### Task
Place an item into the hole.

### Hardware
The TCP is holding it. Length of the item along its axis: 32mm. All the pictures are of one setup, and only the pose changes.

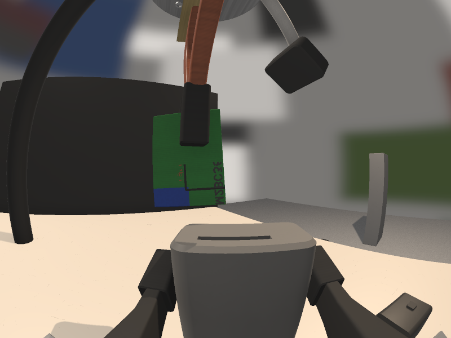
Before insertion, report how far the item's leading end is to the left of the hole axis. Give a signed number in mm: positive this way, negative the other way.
15
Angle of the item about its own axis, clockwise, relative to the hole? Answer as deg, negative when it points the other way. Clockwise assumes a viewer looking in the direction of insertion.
1
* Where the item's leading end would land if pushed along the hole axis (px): (190, 237)

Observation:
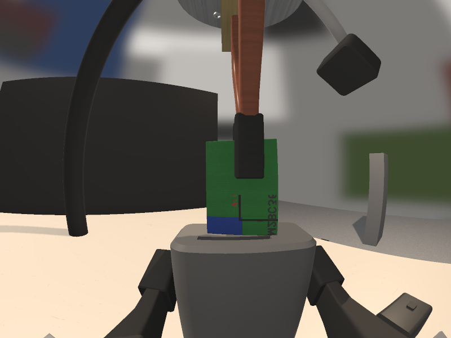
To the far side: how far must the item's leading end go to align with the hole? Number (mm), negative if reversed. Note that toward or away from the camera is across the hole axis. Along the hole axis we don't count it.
-1
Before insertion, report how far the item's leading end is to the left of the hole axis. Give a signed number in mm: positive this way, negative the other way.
-2
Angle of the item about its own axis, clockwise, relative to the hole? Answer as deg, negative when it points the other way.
11
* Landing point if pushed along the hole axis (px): (241, 237)

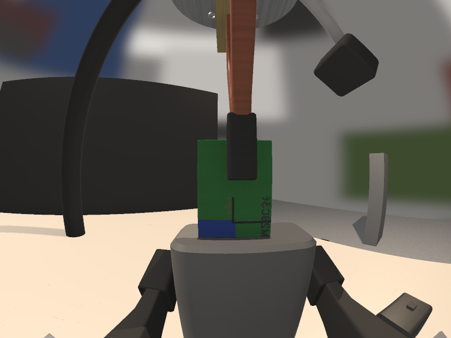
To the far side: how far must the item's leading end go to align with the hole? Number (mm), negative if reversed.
0
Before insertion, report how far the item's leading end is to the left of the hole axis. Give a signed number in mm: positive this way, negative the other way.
0
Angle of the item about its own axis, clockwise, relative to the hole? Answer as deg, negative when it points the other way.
0
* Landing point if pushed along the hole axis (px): (234, 238)

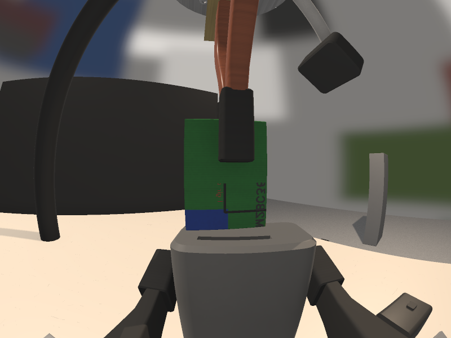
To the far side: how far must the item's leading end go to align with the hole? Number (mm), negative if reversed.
6
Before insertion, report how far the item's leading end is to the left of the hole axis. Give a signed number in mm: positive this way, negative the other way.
3
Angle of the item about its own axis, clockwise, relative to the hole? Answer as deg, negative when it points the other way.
-8
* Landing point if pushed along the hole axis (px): (226, 245)

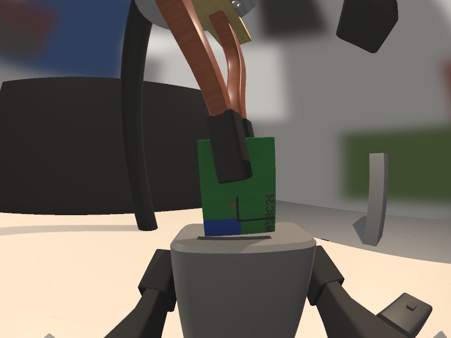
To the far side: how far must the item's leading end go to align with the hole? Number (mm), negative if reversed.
-1
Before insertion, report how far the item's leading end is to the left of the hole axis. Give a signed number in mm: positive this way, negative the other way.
-2
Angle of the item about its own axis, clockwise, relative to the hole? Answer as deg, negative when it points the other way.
-1
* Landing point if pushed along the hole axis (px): (240, 237)

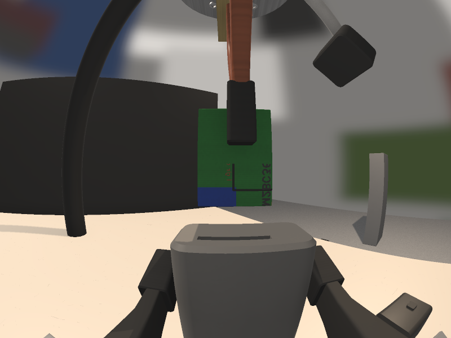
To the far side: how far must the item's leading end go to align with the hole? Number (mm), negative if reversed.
0
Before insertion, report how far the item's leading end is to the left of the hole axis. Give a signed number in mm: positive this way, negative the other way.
0
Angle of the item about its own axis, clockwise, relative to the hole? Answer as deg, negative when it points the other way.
0
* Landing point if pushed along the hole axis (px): (234, 238)

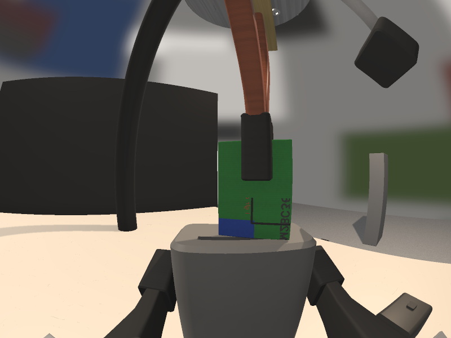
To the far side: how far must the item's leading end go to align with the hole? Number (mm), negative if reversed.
0
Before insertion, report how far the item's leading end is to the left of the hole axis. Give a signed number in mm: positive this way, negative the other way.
-6
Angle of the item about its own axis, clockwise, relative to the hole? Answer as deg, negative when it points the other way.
18
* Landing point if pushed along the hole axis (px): (253, 238)

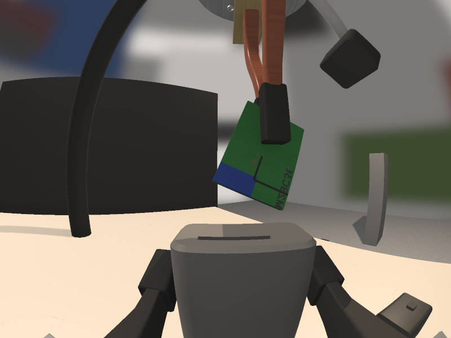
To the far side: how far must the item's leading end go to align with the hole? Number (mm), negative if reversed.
3
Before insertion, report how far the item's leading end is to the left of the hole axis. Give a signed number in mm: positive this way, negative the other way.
-4
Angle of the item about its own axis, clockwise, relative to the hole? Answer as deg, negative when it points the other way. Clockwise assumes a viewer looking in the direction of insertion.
-8
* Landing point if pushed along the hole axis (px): (247, 242)
